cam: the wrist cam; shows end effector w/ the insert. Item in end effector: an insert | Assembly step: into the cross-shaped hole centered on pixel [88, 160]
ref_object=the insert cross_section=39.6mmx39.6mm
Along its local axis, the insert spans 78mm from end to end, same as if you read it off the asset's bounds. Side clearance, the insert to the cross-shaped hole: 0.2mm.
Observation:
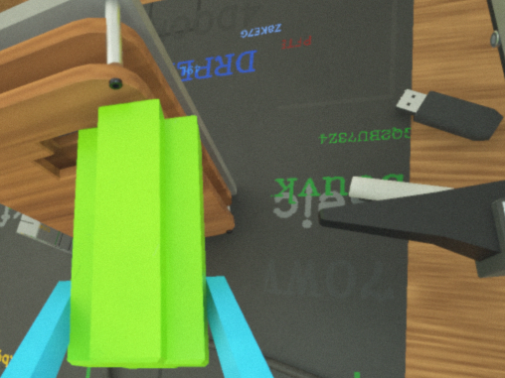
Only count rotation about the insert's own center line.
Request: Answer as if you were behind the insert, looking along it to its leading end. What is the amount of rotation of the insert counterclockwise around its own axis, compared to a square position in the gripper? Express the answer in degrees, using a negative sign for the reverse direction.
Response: 10
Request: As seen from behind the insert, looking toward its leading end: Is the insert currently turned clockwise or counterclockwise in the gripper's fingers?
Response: counterclockwise
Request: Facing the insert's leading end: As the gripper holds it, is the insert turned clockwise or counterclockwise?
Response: clockwise
